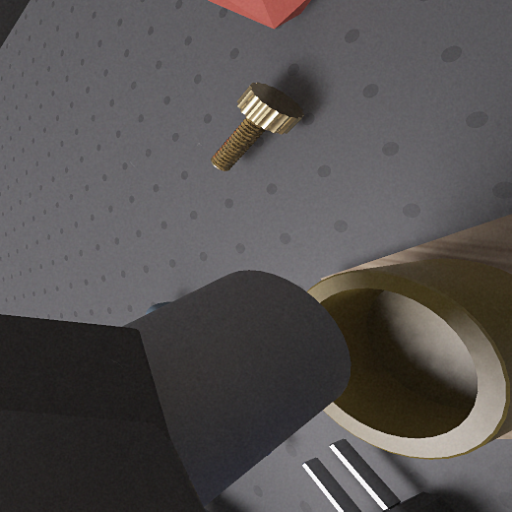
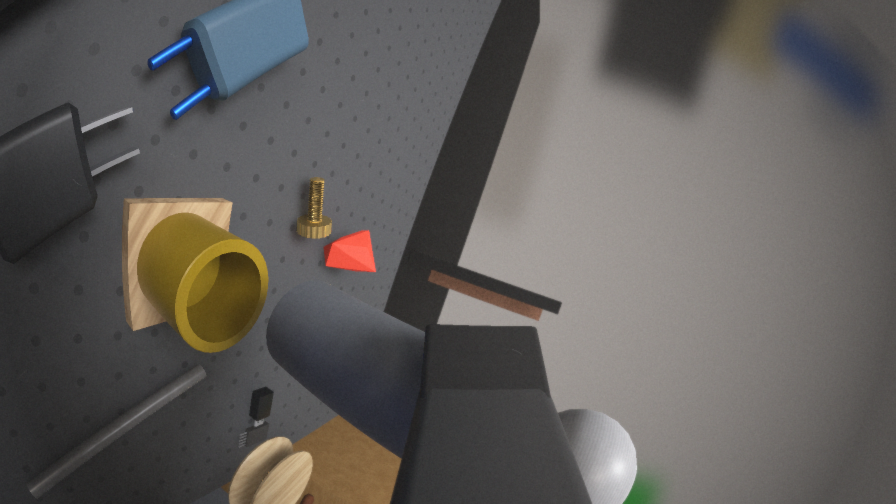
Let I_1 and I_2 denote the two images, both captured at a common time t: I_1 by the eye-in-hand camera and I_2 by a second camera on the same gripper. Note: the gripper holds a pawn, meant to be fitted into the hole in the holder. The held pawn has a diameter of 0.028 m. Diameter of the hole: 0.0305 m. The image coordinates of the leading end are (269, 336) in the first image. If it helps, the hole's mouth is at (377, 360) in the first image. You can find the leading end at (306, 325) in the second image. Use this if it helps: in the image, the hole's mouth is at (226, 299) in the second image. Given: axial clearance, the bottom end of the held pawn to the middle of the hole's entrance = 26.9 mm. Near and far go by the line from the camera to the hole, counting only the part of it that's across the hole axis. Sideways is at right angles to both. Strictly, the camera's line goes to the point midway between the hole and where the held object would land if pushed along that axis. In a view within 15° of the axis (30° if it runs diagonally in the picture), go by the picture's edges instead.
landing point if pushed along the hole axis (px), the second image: (248, 290)
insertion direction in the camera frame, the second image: [-0.92, -0.32, 0.24]
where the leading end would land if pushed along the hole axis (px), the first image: (350, 318)
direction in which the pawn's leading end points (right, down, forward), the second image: [-0.85, -0.28, 0.45]
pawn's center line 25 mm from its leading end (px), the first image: (182, 391)
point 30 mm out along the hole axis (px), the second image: (292, 343)
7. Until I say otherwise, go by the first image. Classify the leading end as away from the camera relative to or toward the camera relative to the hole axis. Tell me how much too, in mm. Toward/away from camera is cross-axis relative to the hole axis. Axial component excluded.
away, 0.5 mm
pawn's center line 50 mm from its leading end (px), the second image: (455, 416)
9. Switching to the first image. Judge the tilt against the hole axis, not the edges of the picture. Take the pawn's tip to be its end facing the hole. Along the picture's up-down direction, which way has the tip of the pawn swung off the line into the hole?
Upward
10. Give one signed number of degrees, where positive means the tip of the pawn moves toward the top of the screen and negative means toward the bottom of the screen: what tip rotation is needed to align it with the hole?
-13
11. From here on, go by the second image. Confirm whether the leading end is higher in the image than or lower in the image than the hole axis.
higher
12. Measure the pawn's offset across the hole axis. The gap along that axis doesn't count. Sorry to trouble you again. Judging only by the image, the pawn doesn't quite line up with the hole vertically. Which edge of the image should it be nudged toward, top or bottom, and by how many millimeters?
Bottom, 6.3 mm
